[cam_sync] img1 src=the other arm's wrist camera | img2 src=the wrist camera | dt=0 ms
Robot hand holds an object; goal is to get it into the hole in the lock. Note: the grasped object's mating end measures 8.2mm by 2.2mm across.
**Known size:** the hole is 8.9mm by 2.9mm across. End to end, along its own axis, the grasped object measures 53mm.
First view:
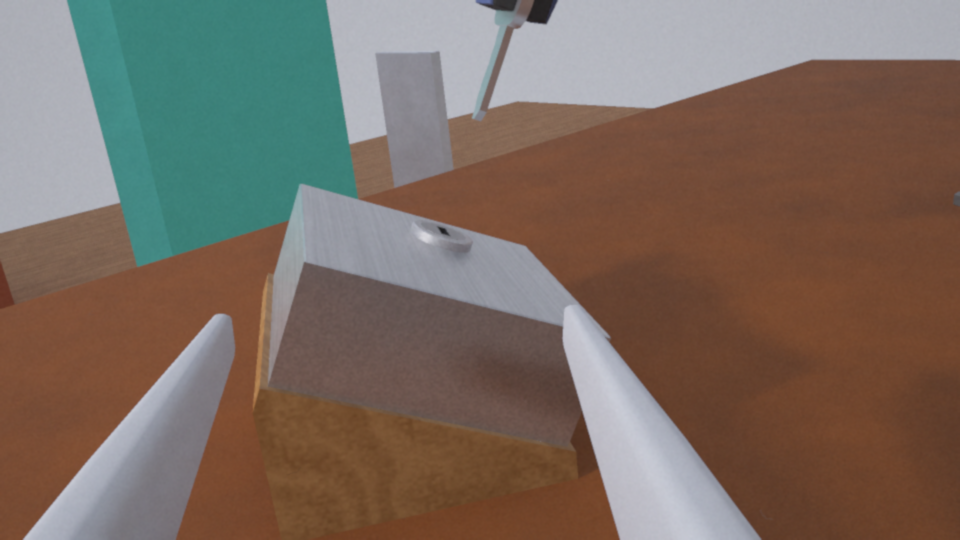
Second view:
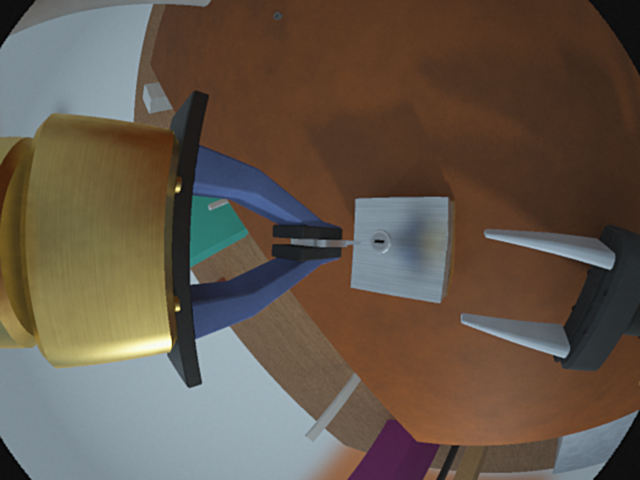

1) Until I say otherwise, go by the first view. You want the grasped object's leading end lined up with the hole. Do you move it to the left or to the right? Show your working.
Tip at (476, 119), hole at (443, 231)
Gap along the axis ≈ 34.3 mm
Pushed straight in, it lands at (440, 229)
Its miss has a component of 3.7 px to the left
Scale that way ≈ 3.34 px/mm
Offset = 3.7 / 3.34 = 1.1 mm
Final answer: Right

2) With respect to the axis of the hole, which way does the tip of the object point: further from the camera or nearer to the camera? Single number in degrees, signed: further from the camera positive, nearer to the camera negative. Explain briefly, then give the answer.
If it were straight, the object would be seen about 86° from end-on
It's seen about 88° from end-on
Its tail end leans 88 - 86 = 2° further from the camera, so its tip points nearer to the camera
Final answer: -2

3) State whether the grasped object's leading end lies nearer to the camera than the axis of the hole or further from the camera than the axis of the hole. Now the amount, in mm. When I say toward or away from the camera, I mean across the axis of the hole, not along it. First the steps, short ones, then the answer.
The first view: tip at (476, 119), hole at (443, 231)
The second view: tip at (357, 242), hole at (379, 241)
Let g be the gap along the axis, d the offset away from the first view's camera, and s the offset to the right in the first view
s ≈ -1.1 mm
In the first view it looks 33.8 mm out along the axis: 0.98 g + 0.21 d = 33.8
In the second view it looks 14.6 mm out along the axis: 0.4 g + 0.87 d - 0.28 s = 14.6
Solving: g = 34.4 mm, d = 0.6 mm
Final answer: Further, 0.6 mm
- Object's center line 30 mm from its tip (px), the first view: (509, 17)
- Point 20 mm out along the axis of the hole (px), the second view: (368, 241)
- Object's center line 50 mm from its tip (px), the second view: (306, 241)
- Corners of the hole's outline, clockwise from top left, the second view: (374, 239), (384, 240), (384, 243), (374, 242)
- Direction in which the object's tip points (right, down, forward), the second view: [0.67, 0.01, 0.74]
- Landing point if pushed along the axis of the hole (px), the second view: (377, 242)

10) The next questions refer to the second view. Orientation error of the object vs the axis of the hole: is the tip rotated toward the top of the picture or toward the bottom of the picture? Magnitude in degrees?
Down, 1°

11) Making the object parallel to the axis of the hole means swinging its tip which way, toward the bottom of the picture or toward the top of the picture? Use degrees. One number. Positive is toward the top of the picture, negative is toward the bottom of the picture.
+1
